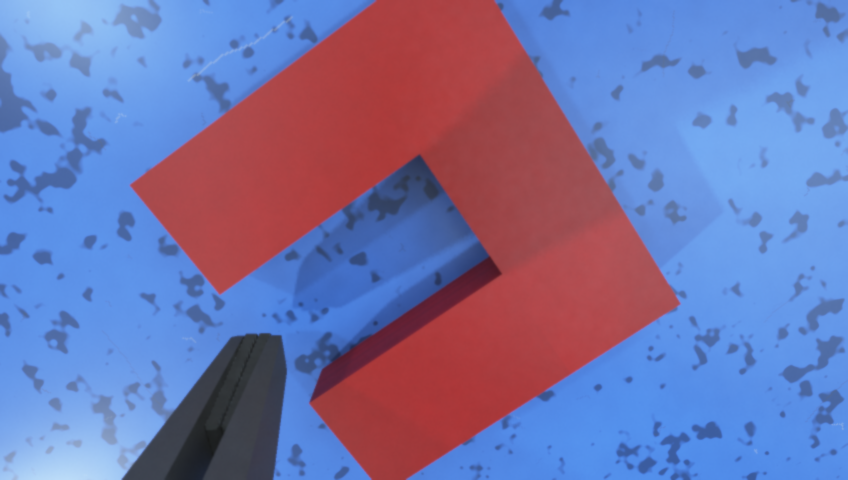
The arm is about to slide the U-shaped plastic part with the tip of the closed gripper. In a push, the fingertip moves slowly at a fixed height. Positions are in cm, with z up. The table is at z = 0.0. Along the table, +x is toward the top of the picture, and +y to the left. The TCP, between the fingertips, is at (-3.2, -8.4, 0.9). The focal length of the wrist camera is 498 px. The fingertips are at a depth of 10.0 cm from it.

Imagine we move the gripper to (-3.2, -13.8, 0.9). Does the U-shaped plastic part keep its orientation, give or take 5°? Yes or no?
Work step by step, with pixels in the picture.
The push goes from (262, 348) to (528, 348).
In the picture, it goes mostly right.
The center of mass is at (430, 228).
The push's line passes below the center of mass.
Pushing right, below the center of mass, turns it counterclockwise.
Answer: No

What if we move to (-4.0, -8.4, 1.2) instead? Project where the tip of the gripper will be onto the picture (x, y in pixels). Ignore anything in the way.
(260, 393)

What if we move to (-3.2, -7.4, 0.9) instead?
(212, 349)

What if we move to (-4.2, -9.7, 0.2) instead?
(332, 377)

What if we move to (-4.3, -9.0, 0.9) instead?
(292, 400)
